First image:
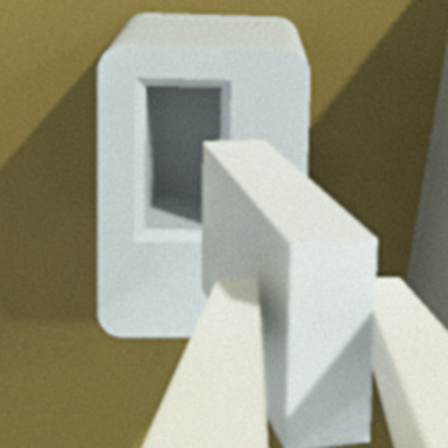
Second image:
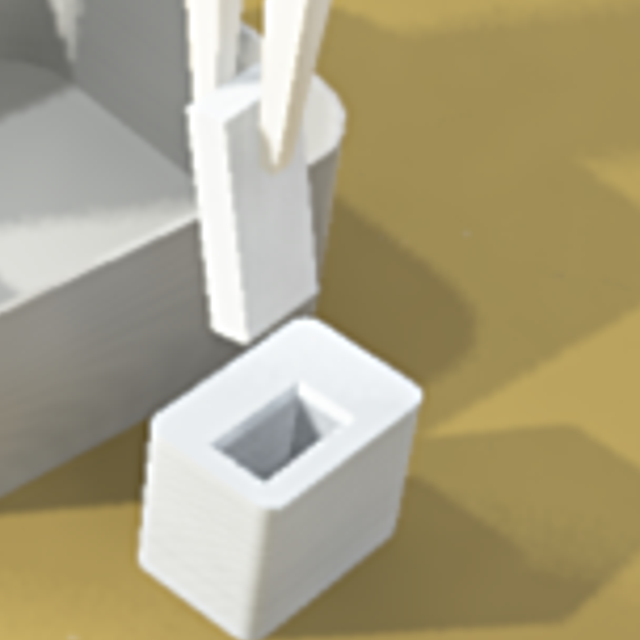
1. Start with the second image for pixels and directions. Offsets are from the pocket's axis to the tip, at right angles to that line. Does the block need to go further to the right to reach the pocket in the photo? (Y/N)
Y
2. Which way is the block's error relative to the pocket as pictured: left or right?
Left
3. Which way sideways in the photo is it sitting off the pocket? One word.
left
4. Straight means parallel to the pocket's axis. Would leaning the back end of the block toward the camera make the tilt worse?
No
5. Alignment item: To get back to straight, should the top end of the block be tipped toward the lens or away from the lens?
The top end should be tipped 4° toward the lens.
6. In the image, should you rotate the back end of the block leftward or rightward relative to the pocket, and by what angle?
Rightward, 11°
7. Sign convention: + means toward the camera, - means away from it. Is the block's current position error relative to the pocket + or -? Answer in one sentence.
The error is -.
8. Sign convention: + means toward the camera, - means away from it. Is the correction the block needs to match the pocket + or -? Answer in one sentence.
The correction is +.
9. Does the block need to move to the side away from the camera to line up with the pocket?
No
